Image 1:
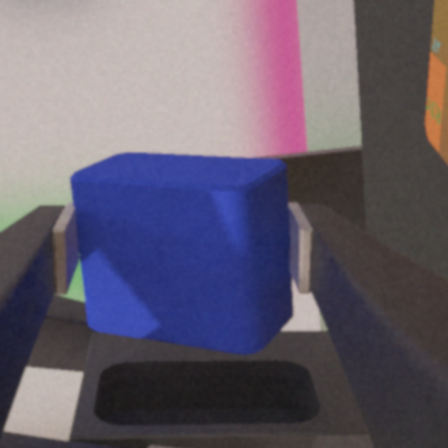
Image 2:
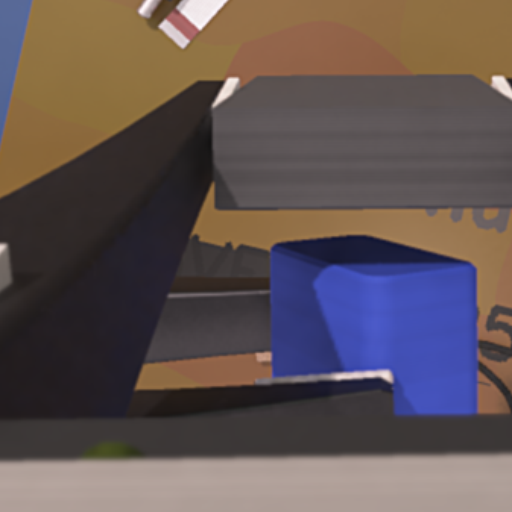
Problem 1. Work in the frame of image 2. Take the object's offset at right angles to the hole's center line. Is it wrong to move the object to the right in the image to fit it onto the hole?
Yes

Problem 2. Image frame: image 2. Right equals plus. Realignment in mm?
-6.1 mm

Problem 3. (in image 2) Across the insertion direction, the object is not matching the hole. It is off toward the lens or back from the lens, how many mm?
Toward the lens, 3.5 mm.

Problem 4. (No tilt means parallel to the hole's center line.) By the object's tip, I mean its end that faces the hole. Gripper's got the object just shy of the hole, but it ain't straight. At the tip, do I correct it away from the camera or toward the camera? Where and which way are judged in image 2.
Toward

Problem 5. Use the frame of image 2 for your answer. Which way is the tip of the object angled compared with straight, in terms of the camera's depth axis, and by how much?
Away from the camera, 5°
